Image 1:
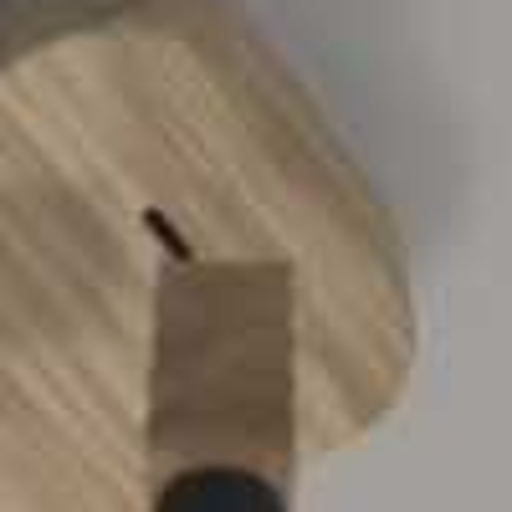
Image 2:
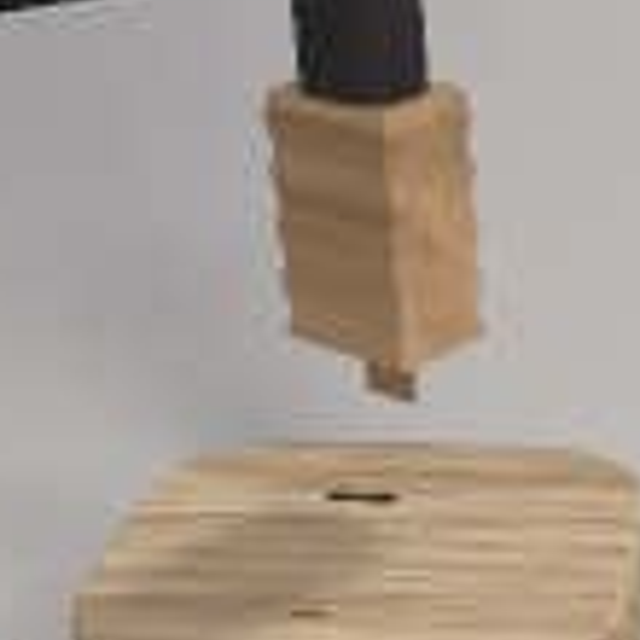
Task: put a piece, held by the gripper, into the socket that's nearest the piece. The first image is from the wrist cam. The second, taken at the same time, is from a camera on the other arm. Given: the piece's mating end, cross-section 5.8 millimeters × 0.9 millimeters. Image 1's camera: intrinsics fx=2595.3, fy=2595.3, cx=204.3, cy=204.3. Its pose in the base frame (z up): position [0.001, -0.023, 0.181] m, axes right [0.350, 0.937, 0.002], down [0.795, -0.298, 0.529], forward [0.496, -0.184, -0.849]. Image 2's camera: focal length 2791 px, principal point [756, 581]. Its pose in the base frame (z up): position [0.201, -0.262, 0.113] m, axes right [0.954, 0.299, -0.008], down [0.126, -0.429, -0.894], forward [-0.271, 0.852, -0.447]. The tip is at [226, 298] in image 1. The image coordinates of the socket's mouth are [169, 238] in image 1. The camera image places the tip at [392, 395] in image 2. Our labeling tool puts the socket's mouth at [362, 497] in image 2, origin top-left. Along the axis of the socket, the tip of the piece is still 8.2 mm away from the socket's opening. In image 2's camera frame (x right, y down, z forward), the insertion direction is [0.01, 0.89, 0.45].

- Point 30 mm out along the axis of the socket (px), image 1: [165, 477]
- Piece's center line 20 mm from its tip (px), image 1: [221, 462]
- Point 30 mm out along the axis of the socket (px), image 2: [336, 164]
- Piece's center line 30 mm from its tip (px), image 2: [361, 57]
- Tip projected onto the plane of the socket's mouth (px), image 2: [398, 481]
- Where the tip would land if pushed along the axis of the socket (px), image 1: [225, 239]
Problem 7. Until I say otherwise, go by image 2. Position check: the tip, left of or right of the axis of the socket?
Right
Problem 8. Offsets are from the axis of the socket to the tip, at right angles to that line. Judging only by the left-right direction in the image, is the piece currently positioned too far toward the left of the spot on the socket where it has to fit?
No
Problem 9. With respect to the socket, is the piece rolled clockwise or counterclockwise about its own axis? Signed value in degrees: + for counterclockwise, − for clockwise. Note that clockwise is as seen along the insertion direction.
-33
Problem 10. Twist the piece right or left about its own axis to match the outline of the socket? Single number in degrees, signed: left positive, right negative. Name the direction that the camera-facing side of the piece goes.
-33
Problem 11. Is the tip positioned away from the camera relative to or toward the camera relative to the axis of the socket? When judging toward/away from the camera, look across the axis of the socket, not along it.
Away
